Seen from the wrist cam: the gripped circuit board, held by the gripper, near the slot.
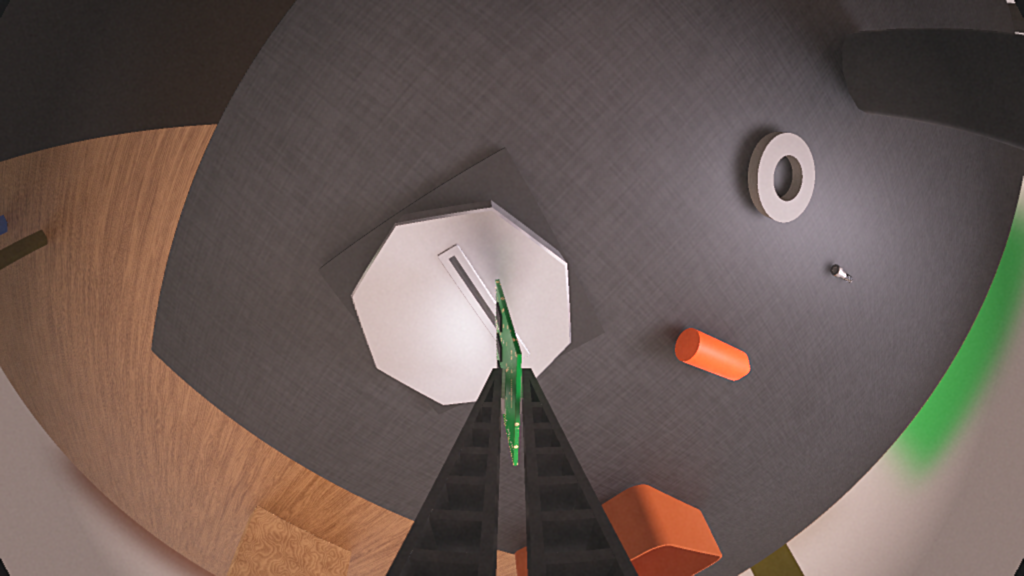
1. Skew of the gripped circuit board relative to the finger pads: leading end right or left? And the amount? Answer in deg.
Left, 10°
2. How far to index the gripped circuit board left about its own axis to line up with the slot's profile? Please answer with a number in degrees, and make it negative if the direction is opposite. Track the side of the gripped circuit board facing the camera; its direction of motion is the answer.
30
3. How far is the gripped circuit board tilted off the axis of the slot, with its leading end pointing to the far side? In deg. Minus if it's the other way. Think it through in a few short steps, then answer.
If it were straight, the gripped circuit board would be seen about 32° from end-on
It's seen about 37° from end-on
Its rear end leans 37 - 32 = 5° to the far side, so its leading end points to the near side
Final answer: -5
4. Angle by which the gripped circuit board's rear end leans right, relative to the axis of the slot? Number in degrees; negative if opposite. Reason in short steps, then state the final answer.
Leading end at (497, 337)
30 mm back along its center line: (508, 384)
If it were straight, that would be at (501, 380)
The difference has a component of 6.9 px right
At about 2.75 px/mm, that's 6.9 / 2.75 = 2.5 mm
Its rear end leans asin(2.5 / 30) = 5° that way, so its leading end points left
Final answer: 5
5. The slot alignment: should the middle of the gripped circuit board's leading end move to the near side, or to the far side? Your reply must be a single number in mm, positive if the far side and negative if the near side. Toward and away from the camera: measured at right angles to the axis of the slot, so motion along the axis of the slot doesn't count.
-8.5
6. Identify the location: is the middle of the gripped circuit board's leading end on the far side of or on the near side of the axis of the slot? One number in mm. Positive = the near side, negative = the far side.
-8.5
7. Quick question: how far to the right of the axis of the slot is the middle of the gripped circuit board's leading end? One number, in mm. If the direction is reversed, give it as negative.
4.0
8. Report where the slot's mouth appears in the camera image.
(486, 309)
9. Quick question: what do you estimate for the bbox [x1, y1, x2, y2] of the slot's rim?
[448, 255, 520, 356]
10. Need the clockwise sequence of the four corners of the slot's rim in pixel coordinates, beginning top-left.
(448, 258), (454, 255), (520, 353), (514, 356)
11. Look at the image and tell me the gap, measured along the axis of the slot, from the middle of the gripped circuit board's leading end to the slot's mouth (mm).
10.3 mm
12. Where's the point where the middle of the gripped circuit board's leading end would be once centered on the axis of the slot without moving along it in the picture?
(487, 320)
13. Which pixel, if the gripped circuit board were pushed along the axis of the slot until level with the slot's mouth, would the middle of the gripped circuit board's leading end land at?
(496, 325)
